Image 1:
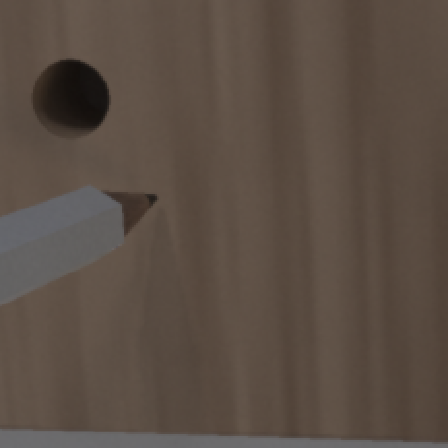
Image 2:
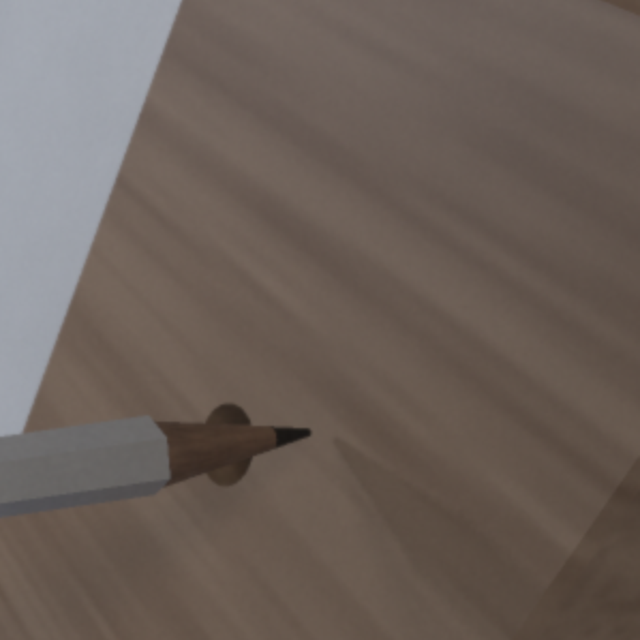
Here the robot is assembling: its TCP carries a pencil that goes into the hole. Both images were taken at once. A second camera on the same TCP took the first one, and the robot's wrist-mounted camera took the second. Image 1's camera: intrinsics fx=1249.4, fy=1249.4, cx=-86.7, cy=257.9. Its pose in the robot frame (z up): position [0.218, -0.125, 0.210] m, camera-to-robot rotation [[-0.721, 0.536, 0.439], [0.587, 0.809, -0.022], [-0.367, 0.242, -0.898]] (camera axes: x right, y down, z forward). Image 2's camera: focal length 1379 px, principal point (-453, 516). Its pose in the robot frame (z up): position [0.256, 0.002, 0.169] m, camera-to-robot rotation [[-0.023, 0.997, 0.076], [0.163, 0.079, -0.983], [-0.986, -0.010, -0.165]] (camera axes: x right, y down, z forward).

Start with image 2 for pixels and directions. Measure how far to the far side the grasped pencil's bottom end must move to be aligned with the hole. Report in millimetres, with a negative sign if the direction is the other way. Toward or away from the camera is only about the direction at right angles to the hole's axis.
+14
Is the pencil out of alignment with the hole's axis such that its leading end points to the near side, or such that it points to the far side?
near side
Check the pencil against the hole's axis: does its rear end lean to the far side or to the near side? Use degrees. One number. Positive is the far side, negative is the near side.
+8
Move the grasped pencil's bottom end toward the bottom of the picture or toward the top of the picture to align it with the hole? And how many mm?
down, 1 mm
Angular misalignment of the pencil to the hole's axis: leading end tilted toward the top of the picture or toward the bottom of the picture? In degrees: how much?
up, 9 degrees
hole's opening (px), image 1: (70, 99)
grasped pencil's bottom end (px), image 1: (154, 197)
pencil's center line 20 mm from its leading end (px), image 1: (71, 232)
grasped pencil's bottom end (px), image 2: (309, 432)
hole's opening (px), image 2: (226, 444)
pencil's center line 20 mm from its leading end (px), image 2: (104, 462)
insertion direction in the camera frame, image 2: [0.99, 0.01, 0.16]
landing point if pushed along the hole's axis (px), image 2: (323, 432)
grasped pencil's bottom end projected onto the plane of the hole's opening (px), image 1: (157, 194)
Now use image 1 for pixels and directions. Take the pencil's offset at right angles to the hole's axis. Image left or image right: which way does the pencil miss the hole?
Image right
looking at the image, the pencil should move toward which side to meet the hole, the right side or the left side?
the left side
